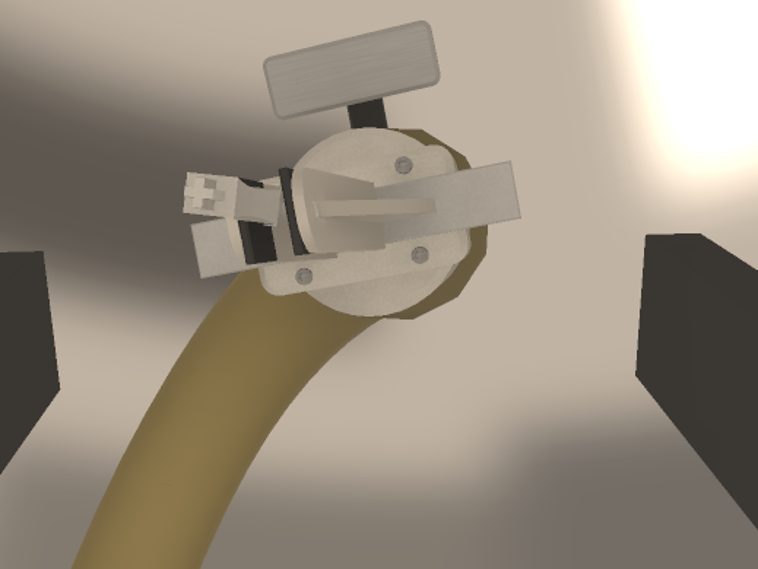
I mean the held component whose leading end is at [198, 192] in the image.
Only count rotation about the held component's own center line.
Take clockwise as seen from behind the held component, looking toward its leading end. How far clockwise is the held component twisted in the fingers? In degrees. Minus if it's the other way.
-17
